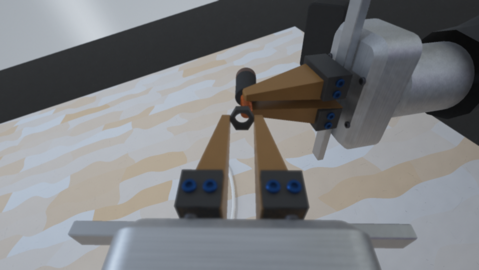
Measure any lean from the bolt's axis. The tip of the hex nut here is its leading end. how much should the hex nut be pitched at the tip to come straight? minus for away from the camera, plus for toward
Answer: +13.0°

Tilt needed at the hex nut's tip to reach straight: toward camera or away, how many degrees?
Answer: Toward, 13.0°

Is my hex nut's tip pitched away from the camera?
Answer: Yes.

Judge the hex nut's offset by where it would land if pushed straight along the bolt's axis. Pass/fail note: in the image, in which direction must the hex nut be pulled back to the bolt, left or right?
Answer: Right

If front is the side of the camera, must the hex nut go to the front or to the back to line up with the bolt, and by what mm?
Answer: To the back, 3.2 mm.

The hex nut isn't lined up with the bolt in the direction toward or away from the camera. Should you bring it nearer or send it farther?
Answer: Farther

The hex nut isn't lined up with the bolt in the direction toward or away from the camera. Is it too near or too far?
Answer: Too near
